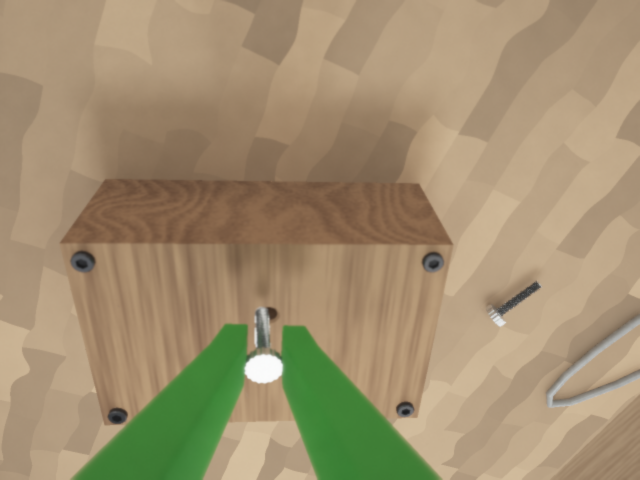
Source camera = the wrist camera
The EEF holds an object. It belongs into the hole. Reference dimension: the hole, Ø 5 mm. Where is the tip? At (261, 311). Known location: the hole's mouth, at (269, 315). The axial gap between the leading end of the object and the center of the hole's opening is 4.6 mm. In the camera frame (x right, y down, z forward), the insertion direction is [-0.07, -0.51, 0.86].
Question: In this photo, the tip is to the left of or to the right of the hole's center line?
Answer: Left

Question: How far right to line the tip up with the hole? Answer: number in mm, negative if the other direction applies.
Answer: 2.3

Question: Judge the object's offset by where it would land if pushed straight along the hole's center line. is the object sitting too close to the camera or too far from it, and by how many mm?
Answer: too close to the camera, 4.8 mm

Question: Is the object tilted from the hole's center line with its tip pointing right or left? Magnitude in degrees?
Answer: 3° left

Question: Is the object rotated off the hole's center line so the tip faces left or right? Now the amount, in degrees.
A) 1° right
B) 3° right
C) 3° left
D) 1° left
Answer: C
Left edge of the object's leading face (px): (254, 312)
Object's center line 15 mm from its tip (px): (263, 346)
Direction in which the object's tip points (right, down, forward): [-0.12, -0.51, 0.85]

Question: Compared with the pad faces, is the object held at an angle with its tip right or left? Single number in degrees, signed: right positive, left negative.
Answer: -3
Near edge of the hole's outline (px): (269, 308)
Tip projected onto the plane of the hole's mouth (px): (262, 302)
